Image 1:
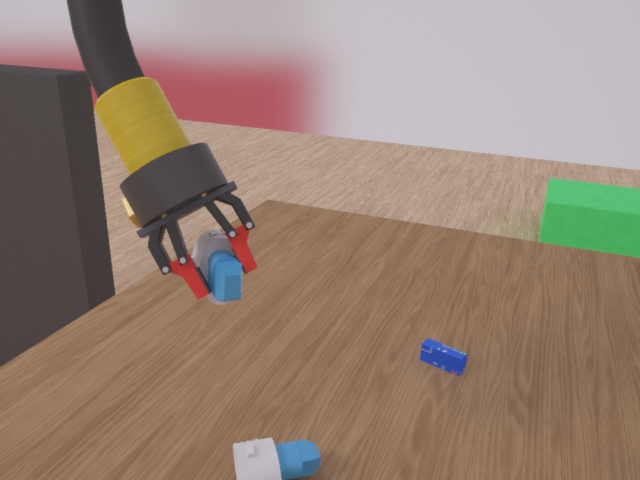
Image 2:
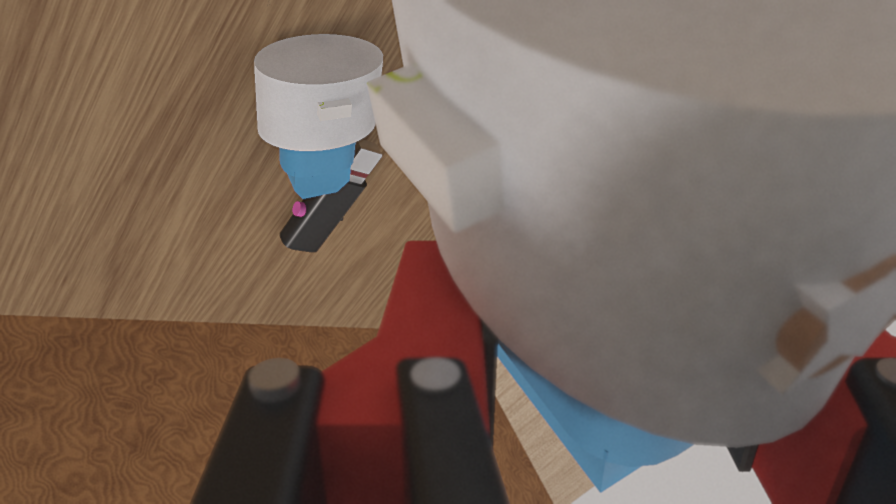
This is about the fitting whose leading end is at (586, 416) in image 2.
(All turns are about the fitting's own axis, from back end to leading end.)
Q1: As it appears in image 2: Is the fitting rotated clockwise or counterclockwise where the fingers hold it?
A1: Counterclockwise

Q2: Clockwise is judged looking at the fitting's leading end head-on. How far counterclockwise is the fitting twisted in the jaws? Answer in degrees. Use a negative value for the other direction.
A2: -29

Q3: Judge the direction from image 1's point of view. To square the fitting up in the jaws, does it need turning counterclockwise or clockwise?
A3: Counterclockwise

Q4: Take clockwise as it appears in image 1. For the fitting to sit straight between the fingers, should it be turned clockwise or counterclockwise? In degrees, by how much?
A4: Counterclockwise, 29 degrees
